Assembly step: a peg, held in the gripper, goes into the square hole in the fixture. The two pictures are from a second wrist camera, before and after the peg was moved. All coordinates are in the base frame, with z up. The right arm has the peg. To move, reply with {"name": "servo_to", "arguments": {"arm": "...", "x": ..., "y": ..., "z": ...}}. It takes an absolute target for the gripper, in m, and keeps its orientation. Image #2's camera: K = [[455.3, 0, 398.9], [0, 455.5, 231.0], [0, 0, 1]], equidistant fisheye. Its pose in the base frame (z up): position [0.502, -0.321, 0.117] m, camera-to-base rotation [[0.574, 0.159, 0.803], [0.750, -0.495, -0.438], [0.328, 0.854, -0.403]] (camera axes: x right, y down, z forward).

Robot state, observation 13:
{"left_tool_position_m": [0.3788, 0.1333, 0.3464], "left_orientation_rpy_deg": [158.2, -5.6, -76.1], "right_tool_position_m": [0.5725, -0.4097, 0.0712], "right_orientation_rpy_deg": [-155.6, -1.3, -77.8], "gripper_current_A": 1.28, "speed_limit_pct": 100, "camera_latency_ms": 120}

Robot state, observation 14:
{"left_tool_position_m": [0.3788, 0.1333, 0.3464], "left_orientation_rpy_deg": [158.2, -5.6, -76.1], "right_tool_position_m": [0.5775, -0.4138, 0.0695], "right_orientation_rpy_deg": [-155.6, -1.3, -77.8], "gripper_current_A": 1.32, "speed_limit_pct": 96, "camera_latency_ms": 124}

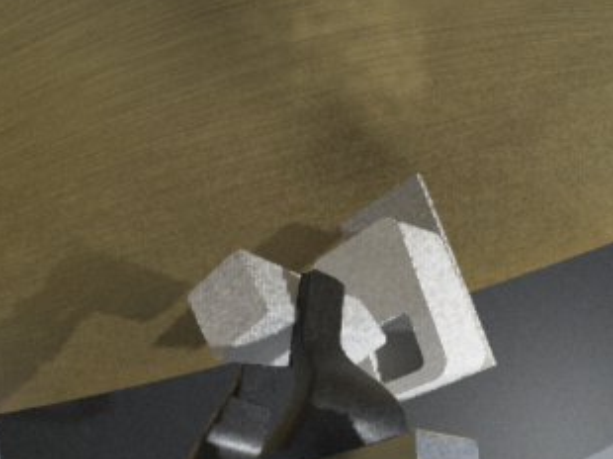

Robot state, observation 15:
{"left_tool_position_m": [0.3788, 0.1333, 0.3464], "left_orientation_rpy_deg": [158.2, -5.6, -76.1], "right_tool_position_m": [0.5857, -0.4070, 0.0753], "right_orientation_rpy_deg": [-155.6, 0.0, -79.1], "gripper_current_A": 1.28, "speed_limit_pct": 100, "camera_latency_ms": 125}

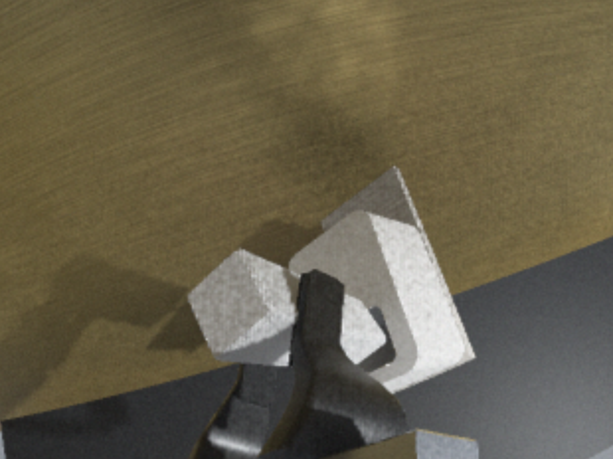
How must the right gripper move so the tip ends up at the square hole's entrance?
{"name": "servo_to", "arguments": {"arm": "right", "x": 0.5950, "y": -0.4097, "z": 0.0774}}

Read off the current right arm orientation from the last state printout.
[-155.6, 0.0, -79.1]
